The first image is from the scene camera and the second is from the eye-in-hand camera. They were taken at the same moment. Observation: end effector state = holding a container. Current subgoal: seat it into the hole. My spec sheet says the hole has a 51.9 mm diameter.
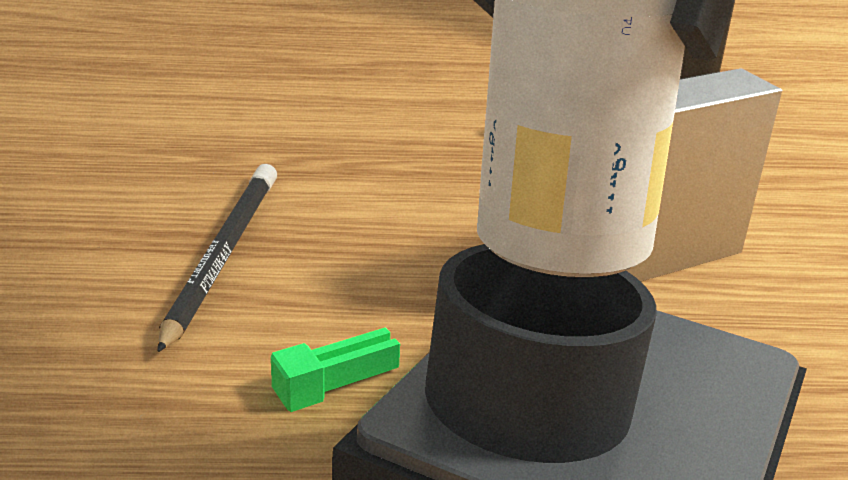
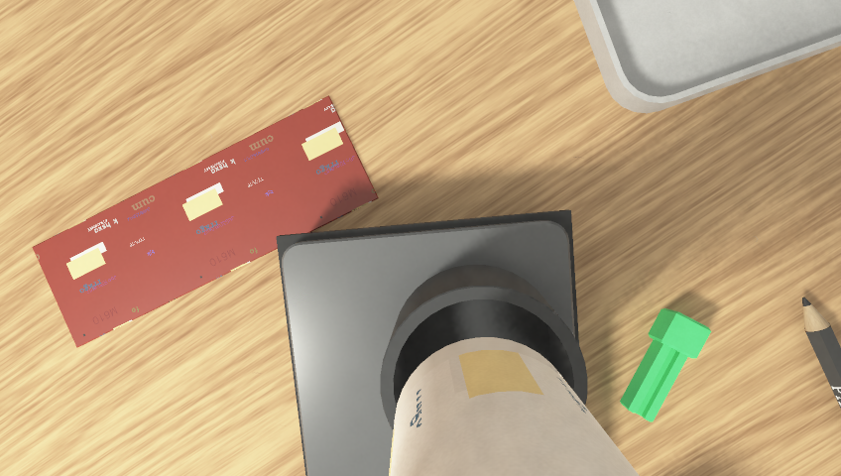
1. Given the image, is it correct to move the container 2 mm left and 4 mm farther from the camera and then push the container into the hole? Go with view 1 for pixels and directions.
Not yet. That move goes the wrong way. Tilt the container's back end 3° right, pivoting on its leading end. Move the container 2 mm left and 4 mm closer to the camera. Then guide it straight in.
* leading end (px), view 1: (563, 241)
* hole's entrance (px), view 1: (547, 287)
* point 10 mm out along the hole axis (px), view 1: (553, 255)
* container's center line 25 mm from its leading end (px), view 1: (573, 154)
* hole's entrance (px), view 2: (482, 387)
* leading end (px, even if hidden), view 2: (484, 422)
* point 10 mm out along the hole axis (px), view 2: (485, 402)
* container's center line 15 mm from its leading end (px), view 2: (492, 451)
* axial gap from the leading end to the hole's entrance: 13 mm
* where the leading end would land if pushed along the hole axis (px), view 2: (481, 401)
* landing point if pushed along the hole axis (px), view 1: (555, 282)

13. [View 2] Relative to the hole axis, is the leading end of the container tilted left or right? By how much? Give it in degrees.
3° left
